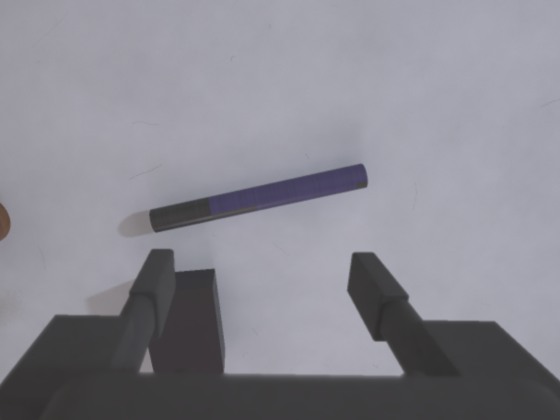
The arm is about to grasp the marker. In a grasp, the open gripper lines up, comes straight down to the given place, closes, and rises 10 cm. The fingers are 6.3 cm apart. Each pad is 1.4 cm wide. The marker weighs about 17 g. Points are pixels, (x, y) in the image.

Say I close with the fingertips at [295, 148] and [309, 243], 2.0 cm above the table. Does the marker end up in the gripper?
No
